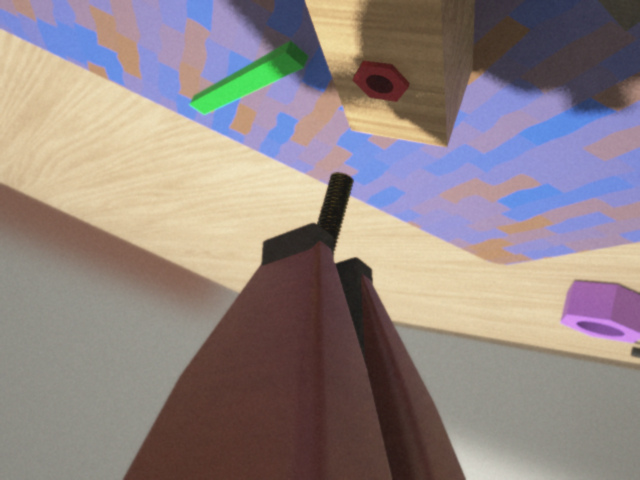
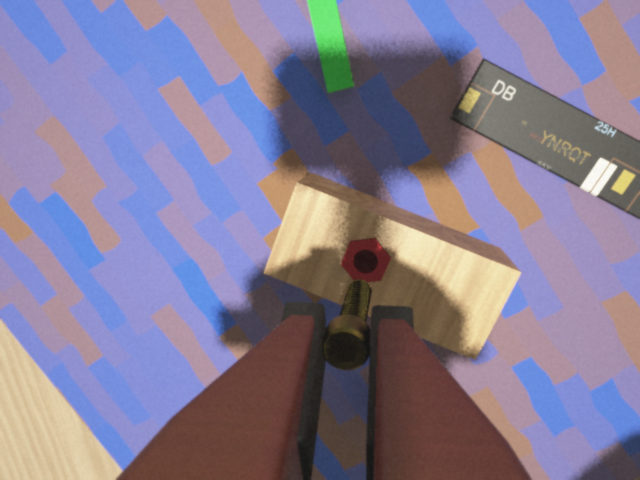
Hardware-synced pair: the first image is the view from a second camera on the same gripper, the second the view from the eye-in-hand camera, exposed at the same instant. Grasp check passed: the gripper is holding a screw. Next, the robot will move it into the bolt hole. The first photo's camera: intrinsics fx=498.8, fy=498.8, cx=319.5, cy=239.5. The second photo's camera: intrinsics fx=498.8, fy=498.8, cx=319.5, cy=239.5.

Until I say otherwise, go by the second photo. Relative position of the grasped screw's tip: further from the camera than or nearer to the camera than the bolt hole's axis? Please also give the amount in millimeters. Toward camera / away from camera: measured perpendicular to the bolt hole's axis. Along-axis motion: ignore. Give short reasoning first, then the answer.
The second photo: tip at (359, 290), bolt hole at (365, 261)
The first photo: tip at (342, 177), bolt hole at (379, 84)
Let g be the gap along the axis, d the offset away from the second photo's camera, and s the offset to the right in the second photo
s ≈ -0.1 mm
In the second photo it looks 7.0 mm out along the axis: 0.28 g + 0.96 d = 7.0
In the first photo it looks 22.7 mm out along the axis: 0.83 g - 0.3 d - 0.47 s = 22.7
Solving: g = 27.1 mm, d = -0.6 mm
Answer: Nearer, 0.6 mm
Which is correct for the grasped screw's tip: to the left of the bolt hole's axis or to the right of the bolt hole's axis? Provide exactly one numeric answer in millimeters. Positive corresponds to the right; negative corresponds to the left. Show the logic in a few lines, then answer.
Tip at (359, 290), bolt hole at (365, 261)
Gap along the axis ≈ 27.0 mm
Pushed straight in, it lands at (365, 259)
Its miss has a component of 0.4 px to the left
Scale that way ≈ 3.42 px/mm
Offset = 0.4 / 3.42 = 0.1 mm
Answer: -0.1
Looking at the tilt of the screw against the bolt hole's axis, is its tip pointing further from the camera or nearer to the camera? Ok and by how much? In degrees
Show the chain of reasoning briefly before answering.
If it were straight, the screw would be seen about 20° from end-on
It's seen about 24° from end-on
Its tail end leans 24 - 20 = 4° further from the camera, so its tip points nearer to the camera
Answer: Nearer, 4°
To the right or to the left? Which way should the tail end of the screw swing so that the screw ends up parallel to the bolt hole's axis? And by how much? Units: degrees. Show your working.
Tip at (359, 290)
20 mm back along its center line: (350, 329)
If it were straight, that would be at (353, 322)
The difference has a component of 2.3 px to the left
At about 4.95 px/mm, that's 2.3 / 4.95 = 0.5 mm
Its tail end leans asin(0.5 / 20) = 1° that way, so its tip points to the right
Answer: Right, 1°
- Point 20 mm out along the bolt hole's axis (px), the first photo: (353, 152)
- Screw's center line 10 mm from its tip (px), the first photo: (331, 215)
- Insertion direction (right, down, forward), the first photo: [0.34, -0.90, 0.26]
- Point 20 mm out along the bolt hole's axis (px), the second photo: (361, 283)
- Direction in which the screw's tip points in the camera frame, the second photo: [0.17, -0.31, 0.93]
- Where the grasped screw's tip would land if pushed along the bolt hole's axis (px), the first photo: (377, 84)
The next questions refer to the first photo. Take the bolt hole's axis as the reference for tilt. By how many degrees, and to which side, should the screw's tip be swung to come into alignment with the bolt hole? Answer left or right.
5 degrees, right
